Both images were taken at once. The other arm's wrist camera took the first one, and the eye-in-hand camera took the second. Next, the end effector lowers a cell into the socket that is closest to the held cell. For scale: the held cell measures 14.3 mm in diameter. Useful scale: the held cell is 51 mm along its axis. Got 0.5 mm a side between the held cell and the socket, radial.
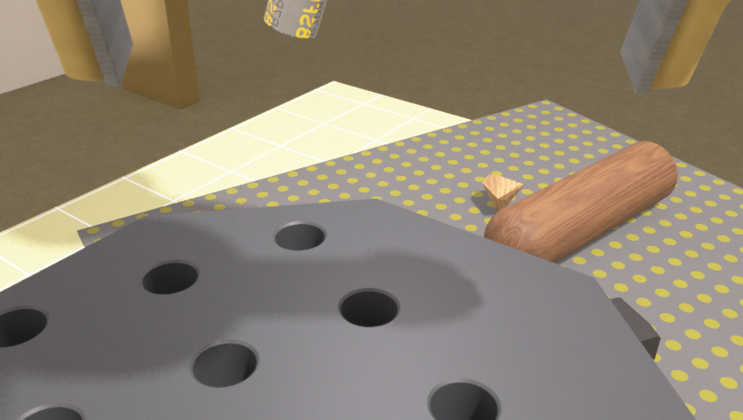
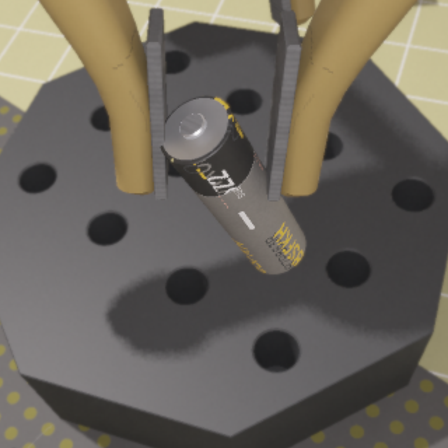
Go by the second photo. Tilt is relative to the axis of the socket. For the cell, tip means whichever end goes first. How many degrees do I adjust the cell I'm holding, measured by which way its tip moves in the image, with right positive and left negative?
-17°
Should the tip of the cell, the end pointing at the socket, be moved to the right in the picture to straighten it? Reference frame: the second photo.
No
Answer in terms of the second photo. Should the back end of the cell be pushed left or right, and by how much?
Right, 17°
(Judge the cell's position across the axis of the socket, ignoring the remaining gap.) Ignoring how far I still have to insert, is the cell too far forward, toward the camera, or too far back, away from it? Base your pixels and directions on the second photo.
It's too far forward.
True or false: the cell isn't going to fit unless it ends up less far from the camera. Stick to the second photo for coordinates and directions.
False
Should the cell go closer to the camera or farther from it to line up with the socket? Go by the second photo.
Farther
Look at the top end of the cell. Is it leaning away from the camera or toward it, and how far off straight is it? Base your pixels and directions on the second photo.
Toward the camera, 7 degrees
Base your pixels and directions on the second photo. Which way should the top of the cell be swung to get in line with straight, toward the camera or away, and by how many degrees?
Away from the camera, 7°
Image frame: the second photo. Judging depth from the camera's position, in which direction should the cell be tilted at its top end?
Away from the camera's position
